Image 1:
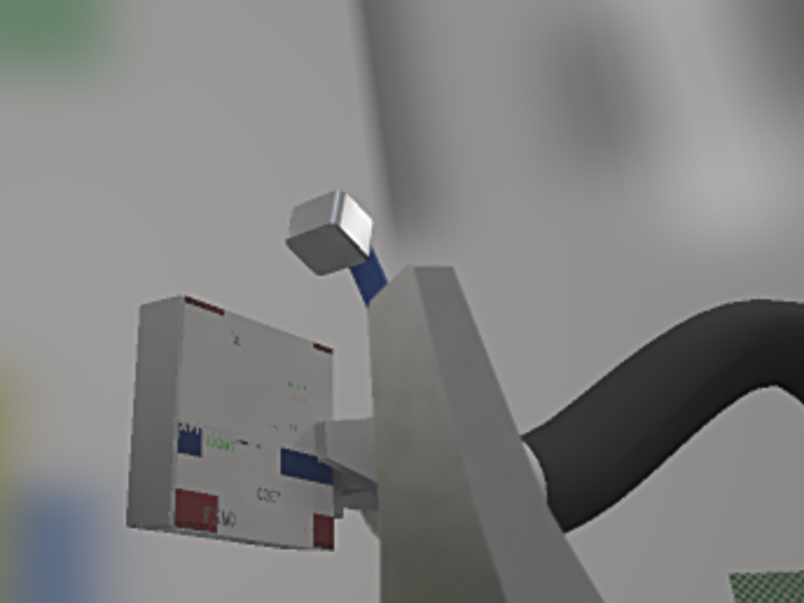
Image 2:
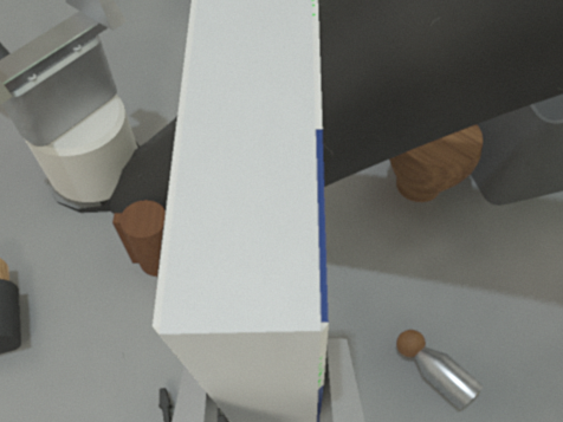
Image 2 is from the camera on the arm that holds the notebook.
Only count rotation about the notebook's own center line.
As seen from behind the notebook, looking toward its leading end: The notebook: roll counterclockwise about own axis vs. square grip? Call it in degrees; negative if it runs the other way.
5

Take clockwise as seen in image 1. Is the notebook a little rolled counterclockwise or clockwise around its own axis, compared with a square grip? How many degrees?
clockwise, 5°

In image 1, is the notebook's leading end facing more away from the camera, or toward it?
toward

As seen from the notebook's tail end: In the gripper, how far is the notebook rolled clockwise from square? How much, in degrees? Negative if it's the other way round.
-5
